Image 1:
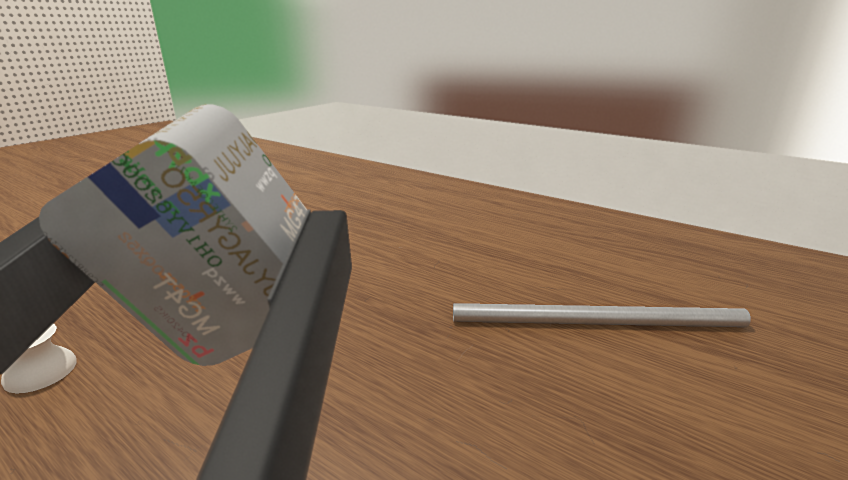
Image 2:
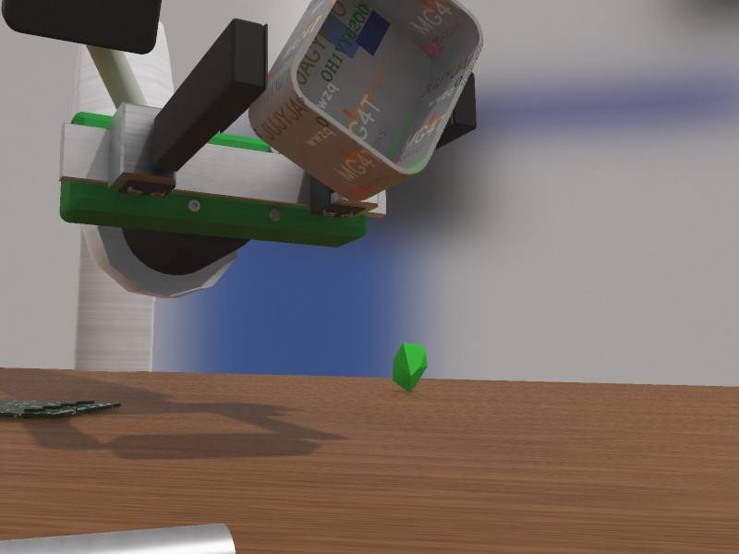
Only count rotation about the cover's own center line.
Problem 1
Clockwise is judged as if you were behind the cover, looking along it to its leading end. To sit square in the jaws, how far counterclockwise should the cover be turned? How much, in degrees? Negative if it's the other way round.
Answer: -28

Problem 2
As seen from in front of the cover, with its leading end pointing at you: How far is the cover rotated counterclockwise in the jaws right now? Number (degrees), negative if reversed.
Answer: -28

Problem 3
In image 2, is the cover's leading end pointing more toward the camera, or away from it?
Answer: toward

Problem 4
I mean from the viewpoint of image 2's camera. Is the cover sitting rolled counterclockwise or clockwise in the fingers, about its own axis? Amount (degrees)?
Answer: 28° clockwise

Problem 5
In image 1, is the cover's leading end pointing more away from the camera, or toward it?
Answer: away
